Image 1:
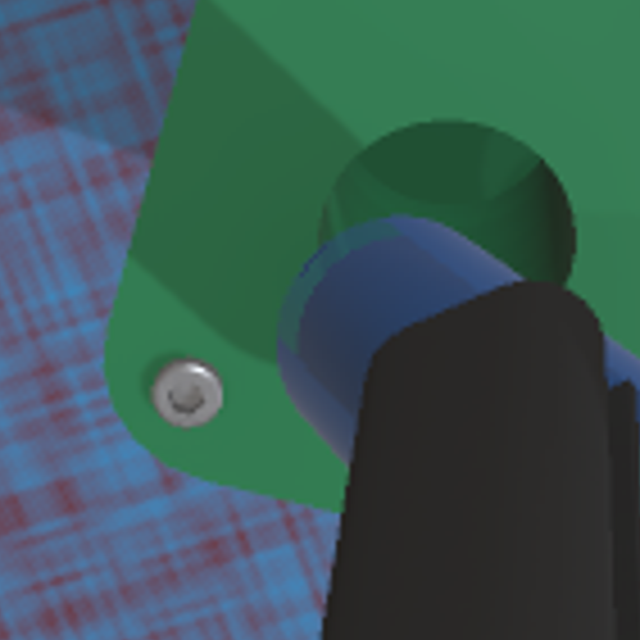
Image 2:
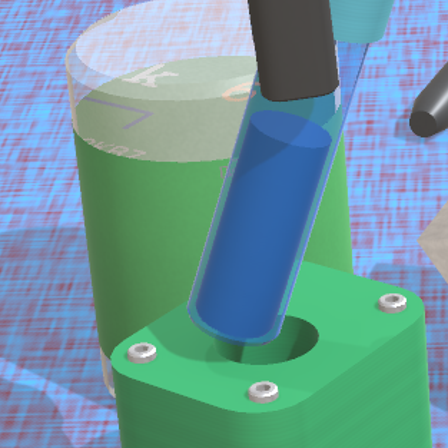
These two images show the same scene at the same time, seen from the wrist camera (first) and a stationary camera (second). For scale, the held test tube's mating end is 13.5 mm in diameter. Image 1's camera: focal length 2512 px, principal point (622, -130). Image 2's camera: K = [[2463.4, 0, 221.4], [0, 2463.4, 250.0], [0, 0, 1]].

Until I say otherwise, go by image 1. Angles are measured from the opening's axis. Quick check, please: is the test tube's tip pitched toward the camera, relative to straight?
No
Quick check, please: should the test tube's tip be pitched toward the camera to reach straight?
Yes
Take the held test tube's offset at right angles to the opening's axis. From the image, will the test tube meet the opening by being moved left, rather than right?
No
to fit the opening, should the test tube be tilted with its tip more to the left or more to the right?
right
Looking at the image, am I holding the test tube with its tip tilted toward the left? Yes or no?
Yes
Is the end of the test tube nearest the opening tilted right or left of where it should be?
left
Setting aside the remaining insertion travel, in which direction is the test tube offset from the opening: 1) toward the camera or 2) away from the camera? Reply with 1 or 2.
2
